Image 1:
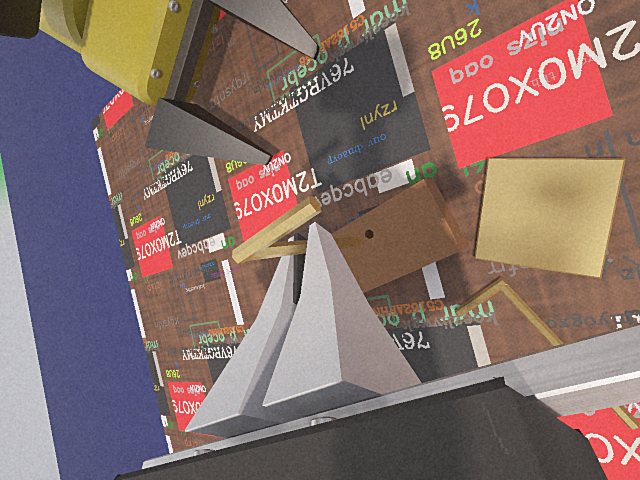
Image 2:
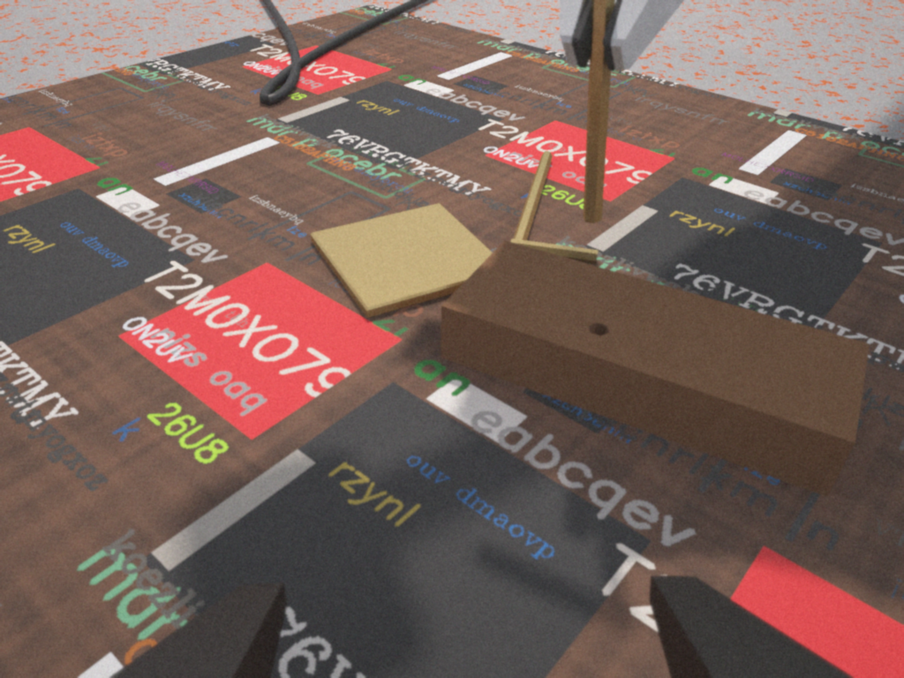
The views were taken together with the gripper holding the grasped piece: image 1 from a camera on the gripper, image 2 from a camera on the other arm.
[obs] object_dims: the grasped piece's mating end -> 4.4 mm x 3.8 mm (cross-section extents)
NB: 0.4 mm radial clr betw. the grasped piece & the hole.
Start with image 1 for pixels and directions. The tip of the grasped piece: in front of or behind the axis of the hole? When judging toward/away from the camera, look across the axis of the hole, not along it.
In front
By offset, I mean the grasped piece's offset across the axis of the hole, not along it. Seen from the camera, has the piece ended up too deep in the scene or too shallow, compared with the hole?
Too shallow
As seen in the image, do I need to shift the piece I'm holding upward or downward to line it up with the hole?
upward
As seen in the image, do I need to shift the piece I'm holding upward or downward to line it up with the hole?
upward
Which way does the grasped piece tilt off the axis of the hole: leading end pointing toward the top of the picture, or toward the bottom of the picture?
Down
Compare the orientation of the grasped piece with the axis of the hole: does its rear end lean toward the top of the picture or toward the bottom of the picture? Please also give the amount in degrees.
Up, 4 deg
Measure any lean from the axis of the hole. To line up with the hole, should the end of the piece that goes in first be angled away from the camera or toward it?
toward
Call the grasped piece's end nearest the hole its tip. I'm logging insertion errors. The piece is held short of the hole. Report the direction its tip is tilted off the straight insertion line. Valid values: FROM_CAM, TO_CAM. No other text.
FROM_CAM
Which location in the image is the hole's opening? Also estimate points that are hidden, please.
(369, 234)
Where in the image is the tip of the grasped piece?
(359, 241)
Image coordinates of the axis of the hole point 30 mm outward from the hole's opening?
(338, 240)
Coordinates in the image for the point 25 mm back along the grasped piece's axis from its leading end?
(331, 244)
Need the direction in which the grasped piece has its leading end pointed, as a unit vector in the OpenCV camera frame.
[0.52, -0.04, 0.85]
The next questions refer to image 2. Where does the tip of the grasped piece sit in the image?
(592, 219)
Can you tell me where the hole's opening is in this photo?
(598, 329)
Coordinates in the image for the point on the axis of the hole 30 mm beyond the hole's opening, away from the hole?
(618, 215)
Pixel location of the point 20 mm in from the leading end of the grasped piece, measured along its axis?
(596, 132)
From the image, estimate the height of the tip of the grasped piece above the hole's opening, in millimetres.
25.3 mm
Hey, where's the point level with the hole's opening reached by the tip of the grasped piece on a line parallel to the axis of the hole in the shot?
(578, 312)
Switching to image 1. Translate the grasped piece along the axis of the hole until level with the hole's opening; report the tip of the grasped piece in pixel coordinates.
(383, 235)
